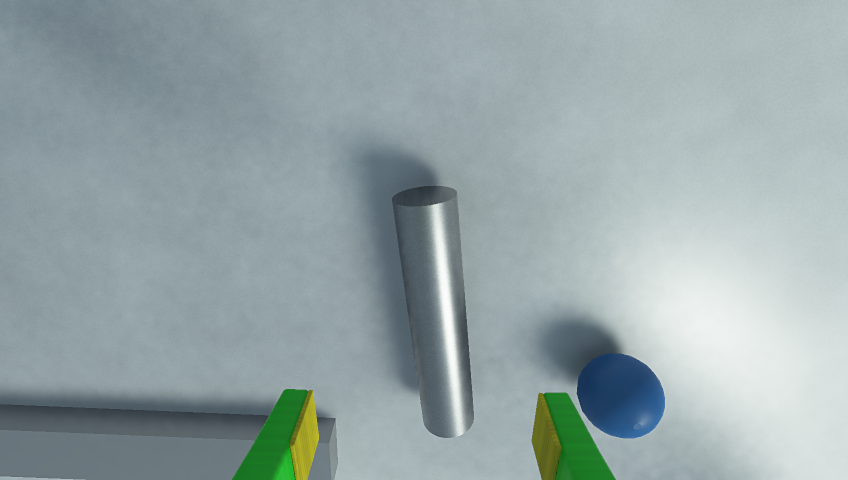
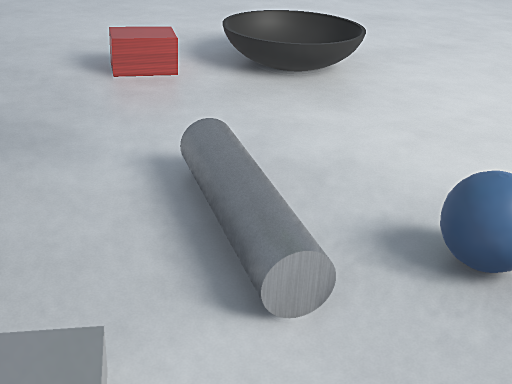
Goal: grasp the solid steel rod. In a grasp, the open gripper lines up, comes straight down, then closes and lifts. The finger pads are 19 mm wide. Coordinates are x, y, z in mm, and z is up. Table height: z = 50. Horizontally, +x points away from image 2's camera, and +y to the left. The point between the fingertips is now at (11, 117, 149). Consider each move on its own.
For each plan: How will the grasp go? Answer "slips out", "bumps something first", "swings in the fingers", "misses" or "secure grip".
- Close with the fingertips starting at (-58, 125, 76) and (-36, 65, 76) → slips out
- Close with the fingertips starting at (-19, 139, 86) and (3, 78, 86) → misses
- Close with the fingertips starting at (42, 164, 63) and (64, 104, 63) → swings in the fingers
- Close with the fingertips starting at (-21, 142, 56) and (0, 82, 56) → secure grip
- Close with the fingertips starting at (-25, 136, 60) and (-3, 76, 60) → secure grip
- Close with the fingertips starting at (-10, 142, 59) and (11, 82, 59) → secure grip
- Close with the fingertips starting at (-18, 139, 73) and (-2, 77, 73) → slips out
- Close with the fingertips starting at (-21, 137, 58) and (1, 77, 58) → secure grip
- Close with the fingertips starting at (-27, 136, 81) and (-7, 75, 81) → misses
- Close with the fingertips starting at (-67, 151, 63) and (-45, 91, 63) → bumps something first
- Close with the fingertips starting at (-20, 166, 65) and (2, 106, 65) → bumps something first
